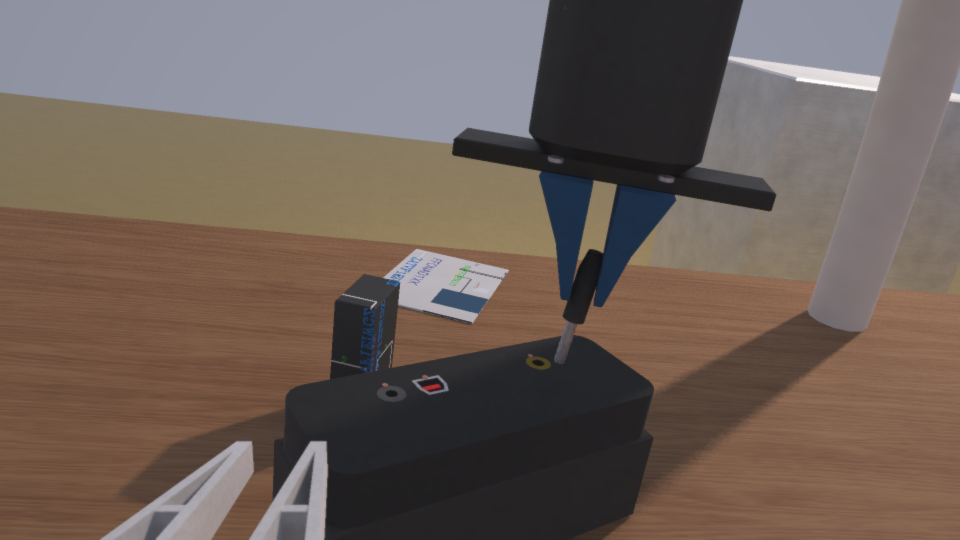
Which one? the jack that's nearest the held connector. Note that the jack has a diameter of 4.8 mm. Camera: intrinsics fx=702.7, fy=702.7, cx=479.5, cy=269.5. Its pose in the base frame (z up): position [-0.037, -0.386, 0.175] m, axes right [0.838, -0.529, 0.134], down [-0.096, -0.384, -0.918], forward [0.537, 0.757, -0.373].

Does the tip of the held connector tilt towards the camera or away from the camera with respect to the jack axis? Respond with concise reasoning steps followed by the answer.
Tip at [558, 362]
30 mm back along its center line: [583, 288]
If it were straight, that would be at [573, 288]
The difference has a component of 2.3 px away from the camera
At about 1.06 px/mm, that's 2.3 / 1.06 = 2.2 mm
Its tail end leans asin(2.2 / 30) = 4° that way, so its tip points towards the camera
Final answer: towards
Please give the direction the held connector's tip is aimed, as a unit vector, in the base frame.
[-0.13, 0.03, -0.99]
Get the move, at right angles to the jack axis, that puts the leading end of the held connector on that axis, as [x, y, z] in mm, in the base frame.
[-1.7, 9.0, 0.0]
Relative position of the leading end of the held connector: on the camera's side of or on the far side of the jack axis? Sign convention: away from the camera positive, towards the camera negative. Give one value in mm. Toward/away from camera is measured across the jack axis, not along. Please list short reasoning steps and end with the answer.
Tip at [558, 362], jack at [538, 362]
Gap along the axis ≈ 4.8 mm
Pushed straight in, it lands at [556, 373]
Its miss has a component of 7.1 px towards the camera
Scale that way ≈ 1.29 px/mm
Offset = 7.1 / 1.29 = 5.5 mm
Final answer: -5.5
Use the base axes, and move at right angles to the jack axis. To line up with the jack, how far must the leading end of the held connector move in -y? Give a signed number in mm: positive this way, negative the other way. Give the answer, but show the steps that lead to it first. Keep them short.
Move right ≈ -7.4 mm, along [0.73, -0.68, 0.00]
Move away from the camera ≈ 5.5 mm, along [0.68, 0.73, 0.00]
y: -7.4 × -0.68 + 5.5 × 0.73 = 9.0 mm
Final answer: -9.0
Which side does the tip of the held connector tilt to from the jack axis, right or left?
left
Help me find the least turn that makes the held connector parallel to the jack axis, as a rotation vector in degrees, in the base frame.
[-2, -8, 0]
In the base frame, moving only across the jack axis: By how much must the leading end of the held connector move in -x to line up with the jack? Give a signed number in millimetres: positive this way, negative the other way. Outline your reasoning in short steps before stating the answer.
Move right ≈ -7.4 mm, along [0.73, -0.68, 0.00]
Move away from the camera ≈ 5.5 mm, along [0.68, 0.73, 0.00]
x: -7.4 × 0.73 + 5.5 × 0.68 = -1.7 mm
Final answer: +1.7
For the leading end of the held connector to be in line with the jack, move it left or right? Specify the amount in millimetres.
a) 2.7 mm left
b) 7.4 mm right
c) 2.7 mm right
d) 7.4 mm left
d
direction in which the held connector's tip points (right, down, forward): [-0.26, 0.91, 0.32]
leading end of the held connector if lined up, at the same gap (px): [540, 351]
